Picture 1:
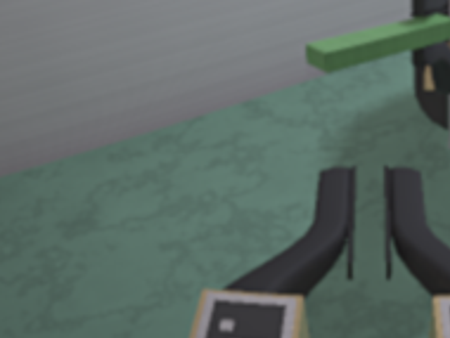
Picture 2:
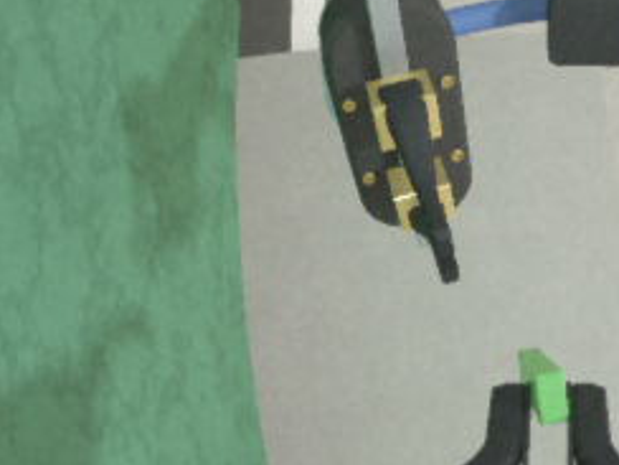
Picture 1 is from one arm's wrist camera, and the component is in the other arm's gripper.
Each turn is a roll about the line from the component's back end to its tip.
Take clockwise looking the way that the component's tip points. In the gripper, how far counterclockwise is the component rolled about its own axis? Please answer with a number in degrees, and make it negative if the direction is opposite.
8
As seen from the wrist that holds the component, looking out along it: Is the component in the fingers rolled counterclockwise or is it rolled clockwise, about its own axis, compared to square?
counterclockwise
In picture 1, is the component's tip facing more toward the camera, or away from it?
toward
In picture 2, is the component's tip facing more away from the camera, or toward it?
away
